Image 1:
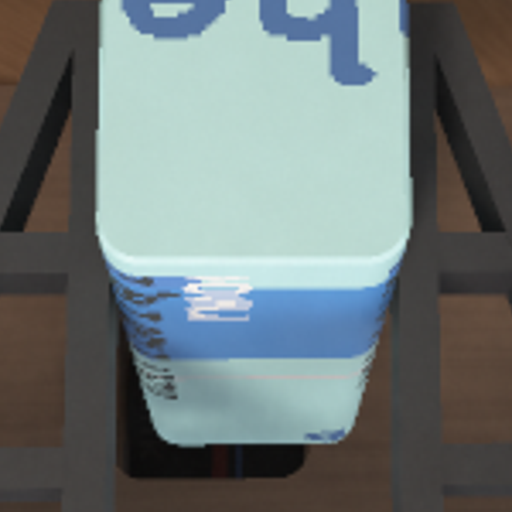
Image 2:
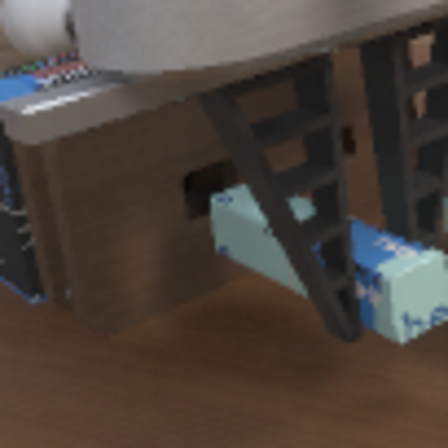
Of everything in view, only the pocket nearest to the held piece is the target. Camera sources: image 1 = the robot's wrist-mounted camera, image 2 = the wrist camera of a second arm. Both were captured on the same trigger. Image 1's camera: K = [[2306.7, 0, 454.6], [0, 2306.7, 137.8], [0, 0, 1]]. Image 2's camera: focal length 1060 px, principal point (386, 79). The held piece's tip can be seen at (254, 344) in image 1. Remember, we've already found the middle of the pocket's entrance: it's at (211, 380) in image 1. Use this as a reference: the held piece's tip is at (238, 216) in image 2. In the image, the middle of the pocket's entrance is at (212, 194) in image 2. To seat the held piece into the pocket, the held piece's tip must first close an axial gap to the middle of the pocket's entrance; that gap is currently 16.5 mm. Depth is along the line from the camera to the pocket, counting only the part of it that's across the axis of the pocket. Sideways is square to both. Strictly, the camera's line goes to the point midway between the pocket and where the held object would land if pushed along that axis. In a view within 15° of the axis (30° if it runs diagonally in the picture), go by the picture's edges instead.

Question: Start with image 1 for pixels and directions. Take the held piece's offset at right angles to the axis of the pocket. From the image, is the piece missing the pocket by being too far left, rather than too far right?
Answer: No
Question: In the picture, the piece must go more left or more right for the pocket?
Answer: More left
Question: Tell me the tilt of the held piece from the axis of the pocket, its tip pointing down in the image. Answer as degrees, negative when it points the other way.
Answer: 0
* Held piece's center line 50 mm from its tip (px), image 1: (254, 176)
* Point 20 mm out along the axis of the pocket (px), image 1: (206, 336)
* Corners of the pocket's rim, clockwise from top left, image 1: (114, 285), (308, 284), (309, 478), (110, 480)
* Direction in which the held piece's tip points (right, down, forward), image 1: [-0.08, 0.26, 0.96]
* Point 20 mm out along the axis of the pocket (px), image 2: (259, 215)
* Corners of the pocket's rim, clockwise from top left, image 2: (180, 175), (234, 155), (242, 212), (190, 234)
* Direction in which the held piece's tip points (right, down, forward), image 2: [-0.66, -0.16, 0.73]
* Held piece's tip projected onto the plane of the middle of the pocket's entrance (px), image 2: (200, 199)
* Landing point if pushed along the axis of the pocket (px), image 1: (254, 381)
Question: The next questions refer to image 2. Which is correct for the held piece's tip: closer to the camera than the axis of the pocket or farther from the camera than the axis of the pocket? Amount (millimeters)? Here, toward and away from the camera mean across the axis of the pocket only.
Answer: Closer, 2.7 mm
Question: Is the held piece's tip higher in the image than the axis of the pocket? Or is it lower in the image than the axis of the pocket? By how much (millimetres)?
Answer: Lower, 2.1 mm
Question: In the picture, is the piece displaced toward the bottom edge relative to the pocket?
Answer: Yes
